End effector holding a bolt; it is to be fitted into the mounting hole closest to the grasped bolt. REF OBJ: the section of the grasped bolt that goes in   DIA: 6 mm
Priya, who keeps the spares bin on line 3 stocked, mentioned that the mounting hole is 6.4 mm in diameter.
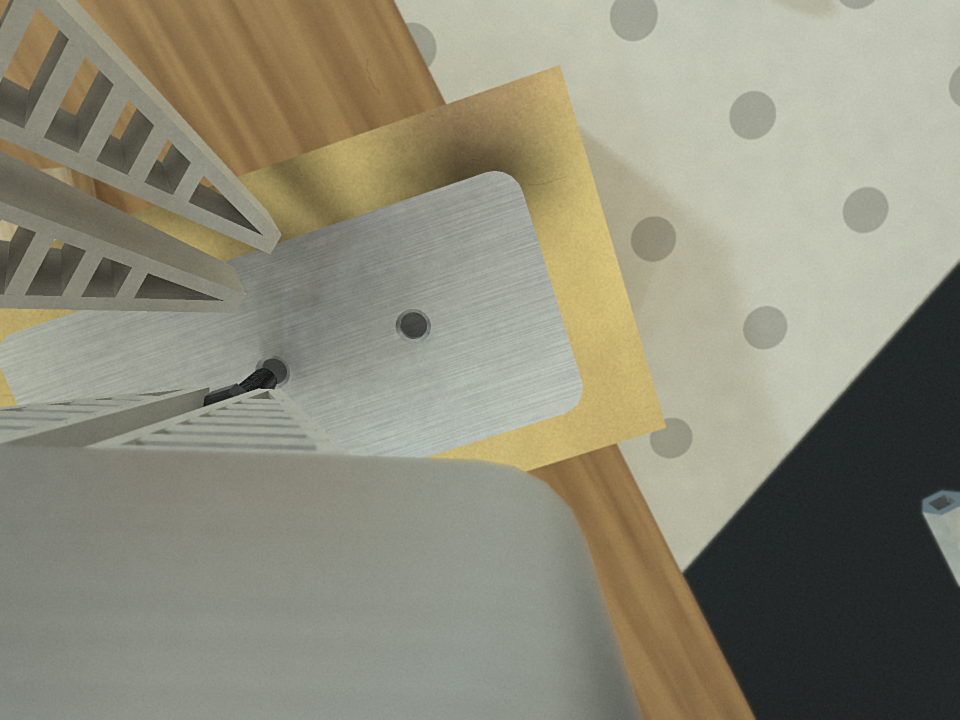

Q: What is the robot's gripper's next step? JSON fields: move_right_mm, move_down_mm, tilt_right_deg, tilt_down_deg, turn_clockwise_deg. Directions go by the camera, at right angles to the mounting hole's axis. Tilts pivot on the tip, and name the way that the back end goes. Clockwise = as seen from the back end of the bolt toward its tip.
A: {"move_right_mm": 0.0, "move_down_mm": -0.1, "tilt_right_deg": 1, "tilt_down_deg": 0, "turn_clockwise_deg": 0}
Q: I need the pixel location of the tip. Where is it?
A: (264,379)
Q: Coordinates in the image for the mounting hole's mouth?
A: (272,372)
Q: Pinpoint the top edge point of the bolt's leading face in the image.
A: (264,367)
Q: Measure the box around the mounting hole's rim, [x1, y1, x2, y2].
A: [259, 359, 286, 385]
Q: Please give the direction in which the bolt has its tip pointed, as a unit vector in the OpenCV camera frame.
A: [0.01, -0.22, 0.98]
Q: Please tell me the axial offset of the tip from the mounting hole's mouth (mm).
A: 7
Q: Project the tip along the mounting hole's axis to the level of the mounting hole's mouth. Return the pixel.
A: (272,372)
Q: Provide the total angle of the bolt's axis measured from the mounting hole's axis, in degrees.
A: 0.6
